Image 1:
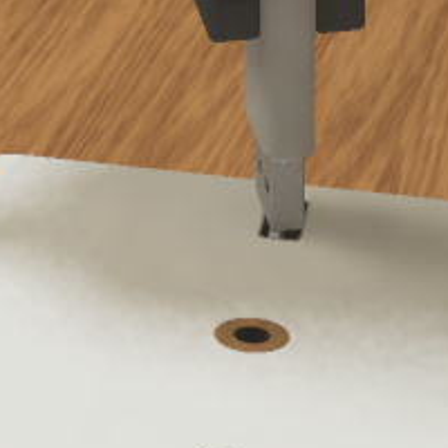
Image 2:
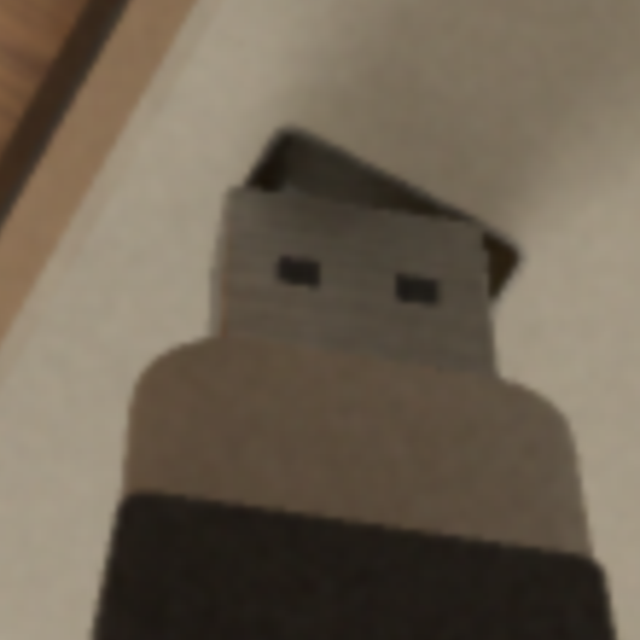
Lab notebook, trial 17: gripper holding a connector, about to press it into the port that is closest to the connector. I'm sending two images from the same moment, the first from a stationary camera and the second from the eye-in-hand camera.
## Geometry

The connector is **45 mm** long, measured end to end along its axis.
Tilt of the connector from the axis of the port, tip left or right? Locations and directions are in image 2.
left

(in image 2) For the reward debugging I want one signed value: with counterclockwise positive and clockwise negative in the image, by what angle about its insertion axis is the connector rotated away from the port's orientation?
18°

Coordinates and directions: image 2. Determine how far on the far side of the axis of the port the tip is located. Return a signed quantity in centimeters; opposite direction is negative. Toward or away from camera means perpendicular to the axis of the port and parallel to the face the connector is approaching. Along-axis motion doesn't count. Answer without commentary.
0.0

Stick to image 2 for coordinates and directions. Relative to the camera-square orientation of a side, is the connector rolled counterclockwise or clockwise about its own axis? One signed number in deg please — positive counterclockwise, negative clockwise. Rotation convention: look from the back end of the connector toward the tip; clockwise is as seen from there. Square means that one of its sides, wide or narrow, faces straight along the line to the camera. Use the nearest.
-13

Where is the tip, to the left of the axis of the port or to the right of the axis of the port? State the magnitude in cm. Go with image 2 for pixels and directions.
left, 0.1 cm

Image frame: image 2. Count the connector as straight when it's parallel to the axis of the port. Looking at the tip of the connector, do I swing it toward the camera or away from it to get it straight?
Away

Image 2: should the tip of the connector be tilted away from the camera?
yes
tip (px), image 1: (279, 210)
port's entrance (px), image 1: (284, 218)
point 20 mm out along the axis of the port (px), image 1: (294, 82)
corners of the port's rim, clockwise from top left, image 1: (270, 197), (308, 201), (298, 240), (259, 236)
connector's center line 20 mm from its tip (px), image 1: (279, 78)
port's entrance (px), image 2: (378, 235)
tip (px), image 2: (346, 244)
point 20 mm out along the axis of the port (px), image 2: (375, 518)
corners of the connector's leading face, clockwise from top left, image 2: (227, 181), (482, 221), (463, 305), (209, 266)
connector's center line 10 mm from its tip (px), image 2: (351, 392)
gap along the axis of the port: 0.1 cm
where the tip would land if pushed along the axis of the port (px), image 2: (346, 236)
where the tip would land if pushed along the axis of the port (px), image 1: (279, 214)
